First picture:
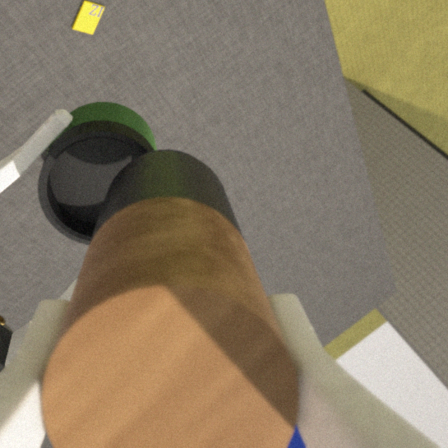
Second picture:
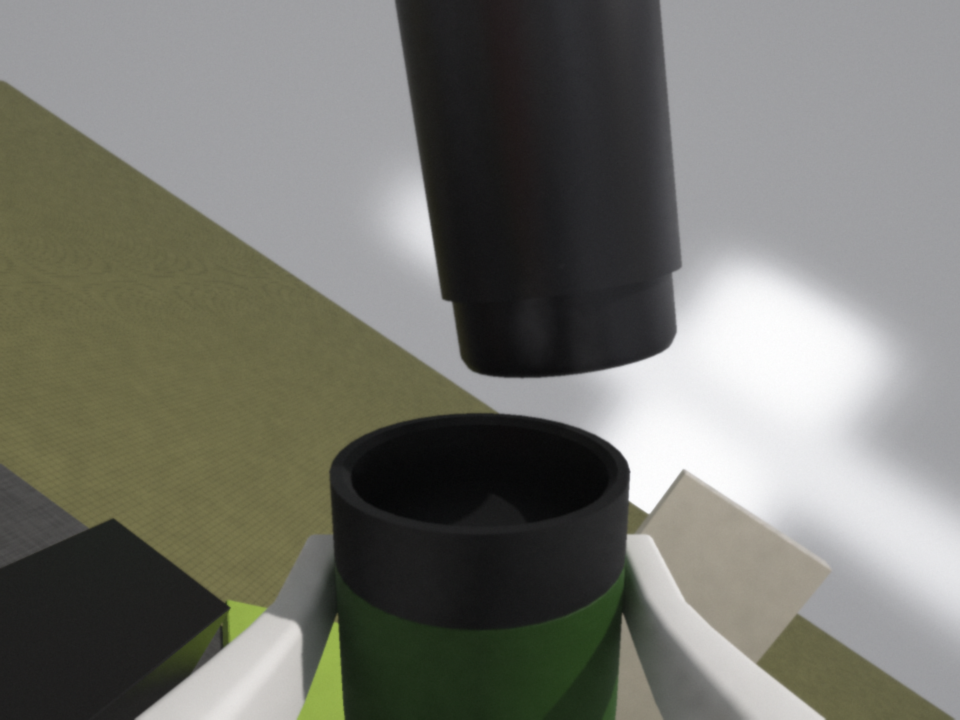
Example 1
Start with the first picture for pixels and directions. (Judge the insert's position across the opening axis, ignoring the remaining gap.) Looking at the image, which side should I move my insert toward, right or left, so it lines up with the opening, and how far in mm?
Left, 18.8 mm

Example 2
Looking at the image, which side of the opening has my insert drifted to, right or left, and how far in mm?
Right, 18.8 mm

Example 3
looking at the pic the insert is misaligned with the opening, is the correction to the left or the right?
to the left

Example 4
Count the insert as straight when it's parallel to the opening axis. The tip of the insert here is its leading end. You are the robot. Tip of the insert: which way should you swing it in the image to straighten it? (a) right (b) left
b

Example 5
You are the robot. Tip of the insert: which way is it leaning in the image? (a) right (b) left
a

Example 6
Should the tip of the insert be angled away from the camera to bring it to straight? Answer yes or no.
no

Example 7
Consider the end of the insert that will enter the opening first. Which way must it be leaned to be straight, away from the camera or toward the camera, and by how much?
Toward the camera, 8°
